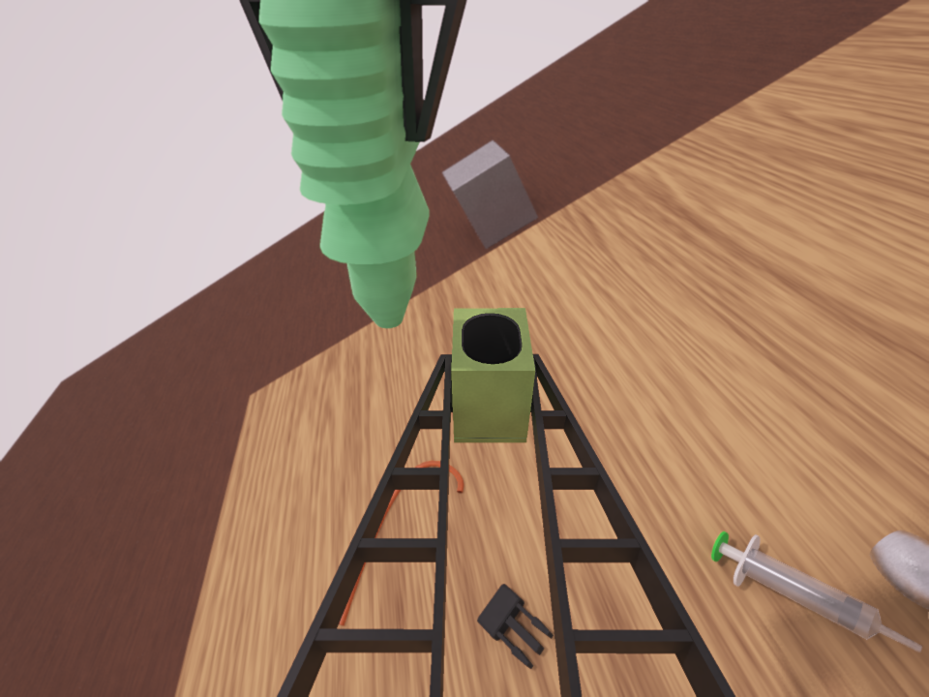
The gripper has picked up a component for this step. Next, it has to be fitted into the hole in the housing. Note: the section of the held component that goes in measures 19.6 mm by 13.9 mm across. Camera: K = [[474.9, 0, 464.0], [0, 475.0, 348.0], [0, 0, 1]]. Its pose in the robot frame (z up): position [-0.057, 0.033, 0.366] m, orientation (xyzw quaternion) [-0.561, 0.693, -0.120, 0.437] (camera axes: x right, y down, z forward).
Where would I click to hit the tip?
(390, 316)
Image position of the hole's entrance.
(491, 337)
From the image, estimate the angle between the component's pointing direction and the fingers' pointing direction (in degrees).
7
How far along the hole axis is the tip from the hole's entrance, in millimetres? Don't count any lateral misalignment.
7.6 mm
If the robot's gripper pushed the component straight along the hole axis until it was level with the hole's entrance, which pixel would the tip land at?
(393, 340)
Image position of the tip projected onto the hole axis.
(492, 313)
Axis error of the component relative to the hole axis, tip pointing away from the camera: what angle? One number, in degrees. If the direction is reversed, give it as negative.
0
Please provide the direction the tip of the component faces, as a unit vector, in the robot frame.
[-0.03, 0.46, -0.89]
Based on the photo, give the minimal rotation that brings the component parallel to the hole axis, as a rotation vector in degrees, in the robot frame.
[0, 0, 0]
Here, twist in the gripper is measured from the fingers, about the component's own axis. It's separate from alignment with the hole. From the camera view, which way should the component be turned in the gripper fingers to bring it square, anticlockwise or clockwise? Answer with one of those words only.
clockwise
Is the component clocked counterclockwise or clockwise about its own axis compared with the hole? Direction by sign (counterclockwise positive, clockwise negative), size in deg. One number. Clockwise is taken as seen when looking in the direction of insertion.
-4
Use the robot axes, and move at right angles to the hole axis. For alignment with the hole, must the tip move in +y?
No
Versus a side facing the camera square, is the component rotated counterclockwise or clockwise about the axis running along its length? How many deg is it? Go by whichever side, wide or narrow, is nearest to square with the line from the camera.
16 deg clockwise
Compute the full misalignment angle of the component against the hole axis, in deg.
0
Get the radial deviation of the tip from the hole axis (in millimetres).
25.8
